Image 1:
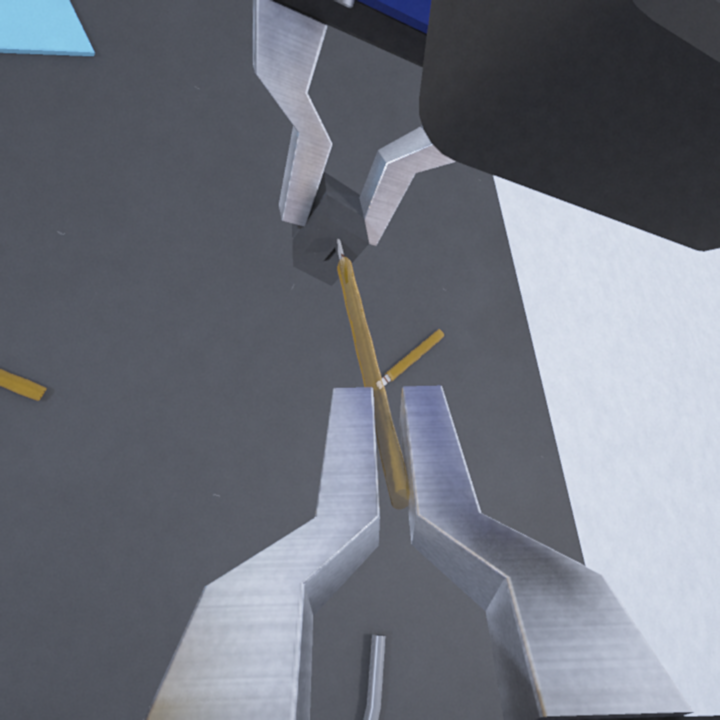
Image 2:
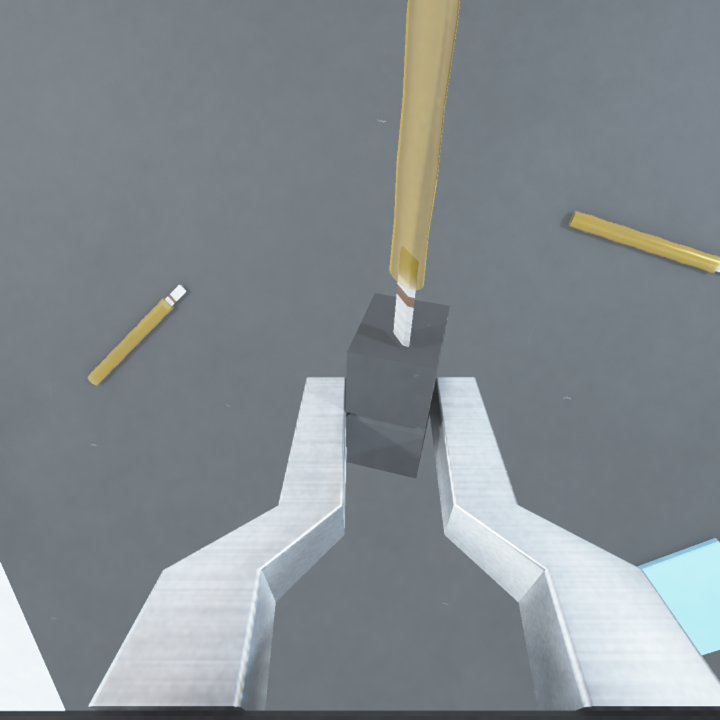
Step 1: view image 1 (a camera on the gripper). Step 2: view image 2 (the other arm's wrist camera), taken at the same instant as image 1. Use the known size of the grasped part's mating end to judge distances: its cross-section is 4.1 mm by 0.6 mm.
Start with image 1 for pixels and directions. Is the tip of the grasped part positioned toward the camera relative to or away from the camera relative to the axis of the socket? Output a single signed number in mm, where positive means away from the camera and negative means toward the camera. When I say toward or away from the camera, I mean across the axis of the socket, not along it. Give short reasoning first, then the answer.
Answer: Image 1: tip at (339, 245), socket at (330, 255)
Image 2: tip at (400, 338), socket at (402, 327)
Let g be the gap along the axis, d the offset away from image 1's camera, and s the offset to the right in image 1
s ≈ 2.3 mm
In image 1 it looks -2.1 mm out along the axis: 0.6 g + 0.8 d - 0.01 s = -2.1
In image 2 it looks -1.6 mm out along the axis: 0.83 g + 0.47 d - 0.31 s = -1.6
Solving: g = 0.7 mm, d = -3.1 mm
Final answer: -3.1

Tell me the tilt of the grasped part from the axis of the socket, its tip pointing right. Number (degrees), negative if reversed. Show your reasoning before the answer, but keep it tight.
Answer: Tip at (339, 245)
50 mm back along its center line: (377, 402)
If it were straight, that would be at (361, 416)
The difference has a component of 17.6 px right
At about 5.78 px/mm, that's 17.6 / 5.78 = 3.0 mm
Its tail end leans asin(3.0 / 50) = 3° that way, so its tip points left
Final answer: -3

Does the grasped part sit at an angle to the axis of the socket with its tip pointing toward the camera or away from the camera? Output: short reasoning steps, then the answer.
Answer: Tip at (339, 245)
50 mm back along its center line: (377, 402)
If it were straight, that would be at (361, 416)
The difference has a component of 11.0 px toward the camera
At about 3.27 px/mm, that's 11.0 / 3.27 = 3.4 mm
Its tail end leans asin(3.4 / 50) = 4° that way, so its tip points away from the camera
Final answer: Away

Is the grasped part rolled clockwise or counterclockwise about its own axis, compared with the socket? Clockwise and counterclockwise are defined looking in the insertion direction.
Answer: Counterclockwise
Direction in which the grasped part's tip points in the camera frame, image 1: [-0.16, -0.70, 0.69]
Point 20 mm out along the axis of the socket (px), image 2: (418, 187)
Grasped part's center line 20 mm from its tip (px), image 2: (413, 198)
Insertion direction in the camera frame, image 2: [-0.04, 0.78, 0.62]
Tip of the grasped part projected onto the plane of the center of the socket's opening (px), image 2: (399, 343)
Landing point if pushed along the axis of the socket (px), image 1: (338, 243)
